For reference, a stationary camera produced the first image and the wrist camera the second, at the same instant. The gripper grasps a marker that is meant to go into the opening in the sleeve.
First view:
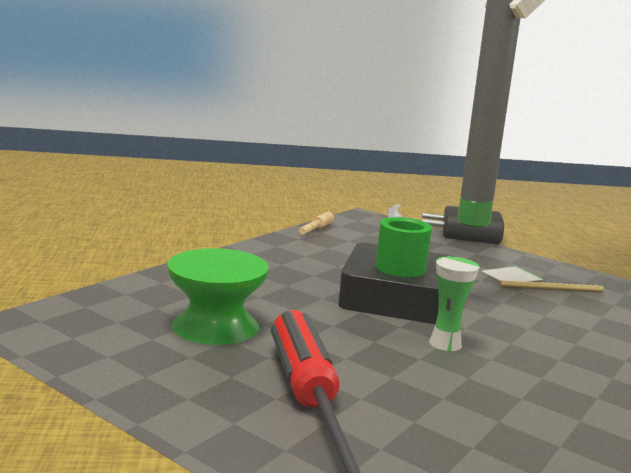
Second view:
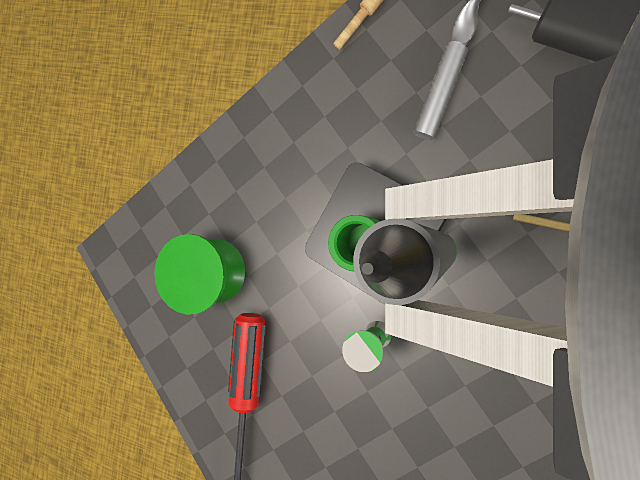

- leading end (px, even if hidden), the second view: [437, 251]
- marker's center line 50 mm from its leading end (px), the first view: [485, 136]
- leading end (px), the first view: [473, 222]
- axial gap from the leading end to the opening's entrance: 1.5 mm
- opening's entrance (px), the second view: [355, 243]
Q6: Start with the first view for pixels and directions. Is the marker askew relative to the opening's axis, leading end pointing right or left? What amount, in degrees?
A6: right, 1°
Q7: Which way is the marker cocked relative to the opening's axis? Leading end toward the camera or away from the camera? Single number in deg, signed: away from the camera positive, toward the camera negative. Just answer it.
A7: 0
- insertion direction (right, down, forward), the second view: [0.31, 0.00, 0.95]
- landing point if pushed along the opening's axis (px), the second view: [437, 251]
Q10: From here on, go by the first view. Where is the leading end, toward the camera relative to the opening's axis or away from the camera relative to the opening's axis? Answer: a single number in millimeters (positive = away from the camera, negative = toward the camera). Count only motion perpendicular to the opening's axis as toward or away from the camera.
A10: 16.6
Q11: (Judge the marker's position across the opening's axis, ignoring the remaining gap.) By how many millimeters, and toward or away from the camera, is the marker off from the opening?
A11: 16.6 mm away from the camera.
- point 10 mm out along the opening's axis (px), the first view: [408, 207]
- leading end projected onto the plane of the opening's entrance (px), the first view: [473, 225]
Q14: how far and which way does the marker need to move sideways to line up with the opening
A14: 37.2 mm left
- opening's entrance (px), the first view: [406, 224]
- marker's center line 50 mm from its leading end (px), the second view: [427, 253]
